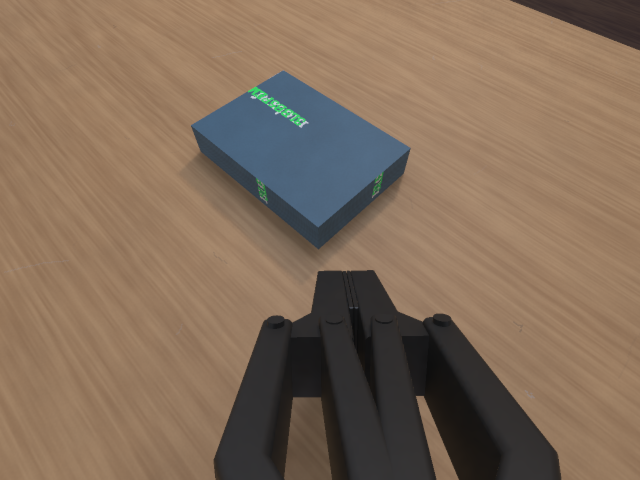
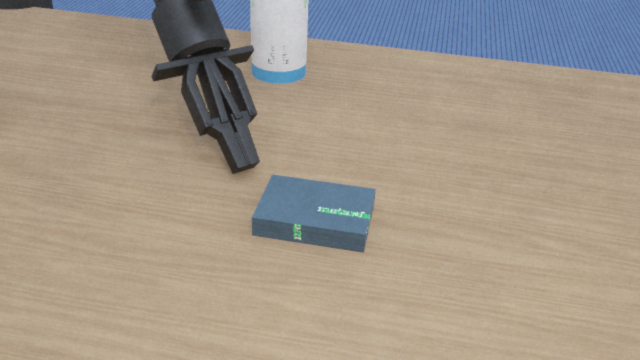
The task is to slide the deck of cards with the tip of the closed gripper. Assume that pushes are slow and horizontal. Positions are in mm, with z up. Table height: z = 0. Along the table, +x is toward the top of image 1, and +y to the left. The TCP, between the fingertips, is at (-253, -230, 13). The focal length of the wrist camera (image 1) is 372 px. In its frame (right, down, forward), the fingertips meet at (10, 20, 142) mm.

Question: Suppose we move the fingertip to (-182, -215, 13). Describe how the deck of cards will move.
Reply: It slides along with almost no turn.

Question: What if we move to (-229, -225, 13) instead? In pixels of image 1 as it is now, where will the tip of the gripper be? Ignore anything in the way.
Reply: (330, 238)
